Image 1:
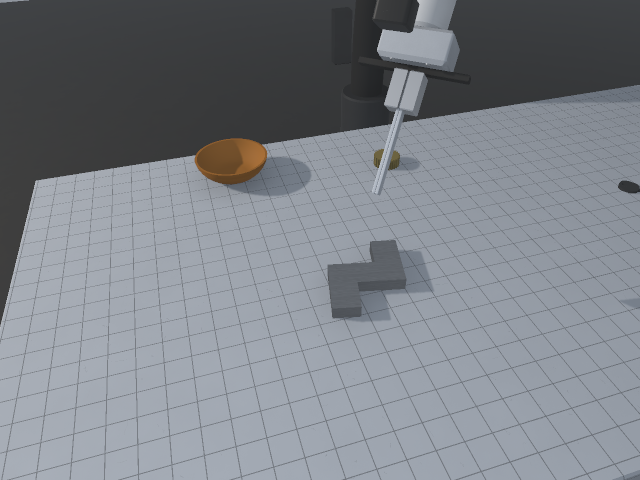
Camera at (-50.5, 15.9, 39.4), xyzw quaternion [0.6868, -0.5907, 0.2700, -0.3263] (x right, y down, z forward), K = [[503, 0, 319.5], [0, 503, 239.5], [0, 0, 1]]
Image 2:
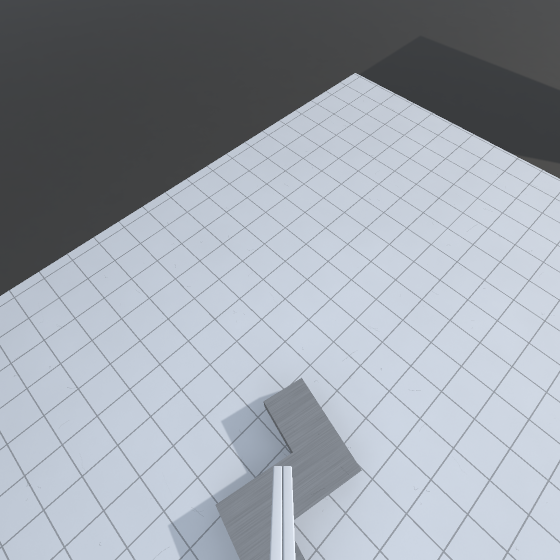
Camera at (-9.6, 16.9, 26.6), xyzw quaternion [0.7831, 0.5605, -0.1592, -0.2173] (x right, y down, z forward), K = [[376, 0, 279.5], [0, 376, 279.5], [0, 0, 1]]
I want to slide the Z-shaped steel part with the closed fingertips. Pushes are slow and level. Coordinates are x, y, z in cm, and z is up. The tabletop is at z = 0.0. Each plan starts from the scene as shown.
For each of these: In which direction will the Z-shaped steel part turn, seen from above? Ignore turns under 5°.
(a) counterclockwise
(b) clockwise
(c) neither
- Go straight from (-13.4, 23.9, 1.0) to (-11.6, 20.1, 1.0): c
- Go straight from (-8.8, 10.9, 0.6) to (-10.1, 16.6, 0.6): c
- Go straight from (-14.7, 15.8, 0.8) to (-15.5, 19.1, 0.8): b
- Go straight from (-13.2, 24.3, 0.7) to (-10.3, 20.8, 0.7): b
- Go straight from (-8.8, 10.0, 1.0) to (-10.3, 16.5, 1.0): c
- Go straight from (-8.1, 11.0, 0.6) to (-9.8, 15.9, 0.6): c
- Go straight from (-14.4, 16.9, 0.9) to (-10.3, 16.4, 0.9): a
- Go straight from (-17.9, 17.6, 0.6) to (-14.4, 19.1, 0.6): b
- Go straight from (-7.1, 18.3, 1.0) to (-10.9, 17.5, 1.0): c
